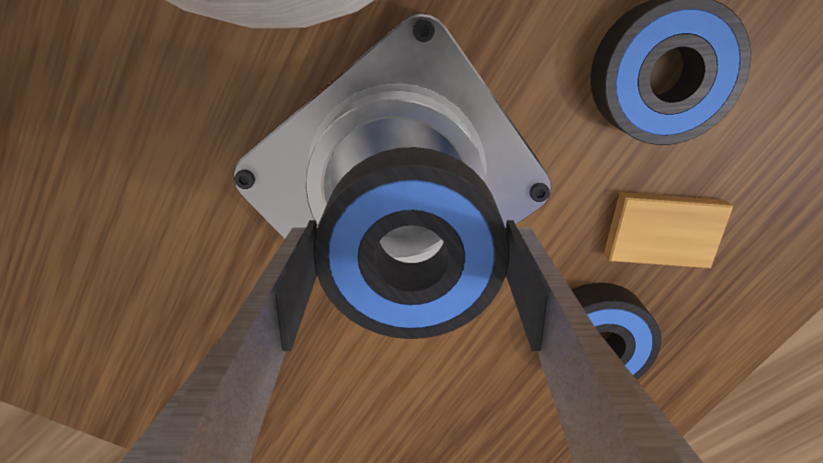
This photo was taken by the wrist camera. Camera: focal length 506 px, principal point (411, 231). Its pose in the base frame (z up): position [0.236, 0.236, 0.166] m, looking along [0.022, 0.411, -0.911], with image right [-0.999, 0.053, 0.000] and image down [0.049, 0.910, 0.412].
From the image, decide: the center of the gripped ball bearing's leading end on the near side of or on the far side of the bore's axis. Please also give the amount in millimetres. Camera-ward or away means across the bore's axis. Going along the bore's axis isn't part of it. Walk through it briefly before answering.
Leading end at (411, 233), bore at (395, 191)
Gap along the axis ≈ 29.8 mm
Pushed straight in, it lands at (411, 190)
Its miss has a component of 1.3 px to the near side
Scale that way ≈ 3.26 px/mm
Offset = 1.3 / 3.26 = 0.4 mm
Answer: near side, 0.4 mm

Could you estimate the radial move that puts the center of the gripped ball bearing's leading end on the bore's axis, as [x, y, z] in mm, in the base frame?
[4.6, 0.0, 0.0]

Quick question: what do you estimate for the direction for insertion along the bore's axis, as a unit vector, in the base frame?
[0.00, 0.00, -1.00]

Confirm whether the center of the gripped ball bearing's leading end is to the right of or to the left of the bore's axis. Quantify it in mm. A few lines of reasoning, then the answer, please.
Leading end at (411, 233), bore at (395, 191)
Gap along the axis ≈ 29.8 mm
Pushed straight in, it lands at (411, 190)
Its miss has a component of 15.8 px right
Scale that way ≈ 3.46 px/mm
Offset = 15.8 / 3.46 = 4.6 mm
Answer: right, 4.6 mm

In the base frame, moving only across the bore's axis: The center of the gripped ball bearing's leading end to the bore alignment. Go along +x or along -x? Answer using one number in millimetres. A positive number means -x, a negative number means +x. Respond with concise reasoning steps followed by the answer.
Move right ≈ -4.6 mm, along [-1.00, 0.10, 0.00]
Move to the far side ≈ 0.4 mm, along [0.10, 1.00, 0.00]
x: -4.6 × -1.0 + 0.4 × 0.1 = 4.6 mm
Answer: -4.6

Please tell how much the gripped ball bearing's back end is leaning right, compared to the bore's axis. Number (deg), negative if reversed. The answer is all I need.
0

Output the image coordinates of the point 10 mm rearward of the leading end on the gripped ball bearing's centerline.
(411, 252)

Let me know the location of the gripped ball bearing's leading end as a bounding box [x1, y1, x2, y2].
[323, 147, 499, 307]

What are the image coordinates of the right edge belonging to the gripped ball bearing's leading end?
(499, 237)

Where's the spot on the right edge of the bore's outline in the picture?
(467, 194)

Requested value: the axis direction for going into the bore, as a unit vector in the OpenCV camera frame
[0.00, -0.41, 0.91]

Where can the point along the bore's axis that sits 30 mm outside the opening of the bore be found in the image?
(392, 234)

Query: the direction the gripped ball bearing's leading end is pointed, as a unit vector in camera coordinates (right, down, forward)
[0.00, -0.42, 0.91]

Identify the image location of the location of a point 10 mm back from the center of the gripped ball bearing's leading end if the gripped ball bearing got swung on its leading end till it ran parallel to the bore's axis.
(411, 252)

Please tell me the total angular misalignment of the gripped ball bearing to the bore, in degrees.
0°
